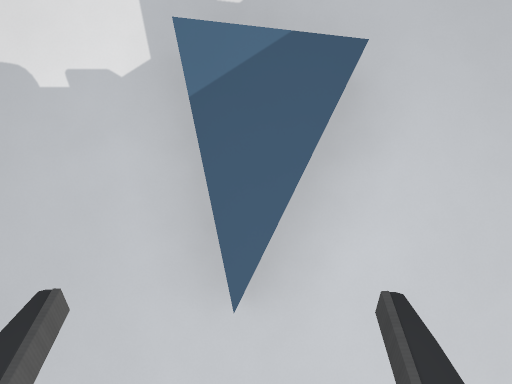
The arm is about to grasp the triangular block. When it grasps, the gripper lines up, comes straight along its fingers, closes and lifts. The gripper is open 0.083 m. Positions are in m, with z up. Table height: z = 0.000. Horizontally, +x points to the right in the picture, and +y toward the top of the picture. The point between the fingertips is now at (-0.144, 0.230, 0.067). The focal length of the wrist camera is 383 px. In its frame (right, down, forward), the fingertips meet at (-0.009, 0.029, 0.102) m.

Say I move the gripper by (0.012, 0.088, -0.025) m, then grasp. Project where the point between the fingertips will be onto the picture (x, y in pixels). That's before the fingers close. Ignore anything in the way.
(265, 28)

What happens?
The fingers miss it, and close on air.
